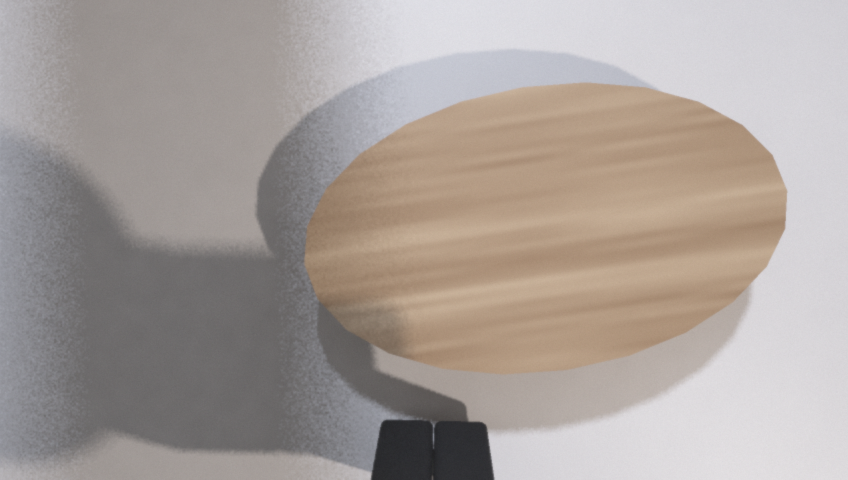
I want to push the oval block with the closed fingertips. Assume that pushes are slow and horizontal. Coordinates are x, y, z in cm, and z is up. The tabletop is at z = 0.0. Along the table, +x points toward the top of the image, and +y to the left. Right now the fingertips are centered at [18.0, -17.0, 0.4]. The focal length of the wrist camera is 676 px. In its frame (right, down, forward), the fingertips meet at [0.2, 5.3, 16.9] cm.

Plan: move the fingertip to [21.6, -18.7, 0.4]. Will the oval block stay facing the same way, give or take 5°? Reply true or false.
true
